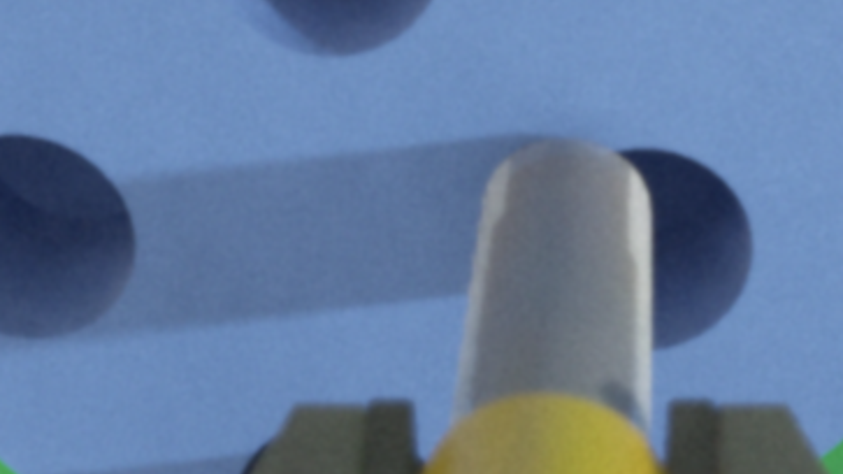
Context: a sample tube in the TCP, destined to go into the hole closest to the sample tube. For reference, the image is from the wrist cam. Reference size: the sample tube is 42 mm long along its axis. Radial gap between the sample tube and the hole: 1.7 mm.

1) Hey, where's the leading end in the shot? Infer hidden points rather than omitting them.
[566, 208]
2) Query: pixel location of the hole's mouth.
[641, 251]
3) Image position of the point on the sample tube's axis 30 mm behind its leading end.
[547, 463]
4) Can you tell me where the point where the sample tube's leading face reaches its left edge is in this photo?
[491, 211]
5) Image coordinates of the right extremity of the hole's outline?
[753, 246]
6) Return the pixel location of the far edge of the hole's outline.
[645, 351]
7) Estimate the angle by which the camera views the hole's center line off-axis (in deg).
24°
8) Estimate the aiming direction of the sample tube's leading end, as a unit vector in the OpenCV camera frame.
[0.04, -0.49, 0.87]
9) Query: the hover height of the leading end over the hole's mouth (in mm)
0.3 mm
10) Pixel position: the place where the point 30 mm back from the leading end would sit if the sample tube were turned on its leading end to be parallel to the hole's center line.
[569, 452]
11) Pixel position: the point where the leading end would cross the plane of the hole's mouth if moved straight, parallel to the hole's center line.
[566, 206]
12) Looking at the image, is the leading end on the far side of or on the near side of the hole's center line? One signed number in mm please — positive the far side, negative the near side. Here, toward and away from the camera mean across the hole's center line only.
-3.2
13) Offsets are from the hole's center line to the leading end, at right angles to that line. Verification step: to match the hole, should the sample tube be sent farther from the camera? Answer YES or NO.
YES
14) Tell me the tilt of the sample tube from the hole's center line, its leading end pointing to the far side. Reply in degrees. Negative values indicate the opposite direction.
-1
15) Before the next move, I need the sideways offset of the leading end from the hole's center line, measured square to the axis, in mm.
5.4 mm
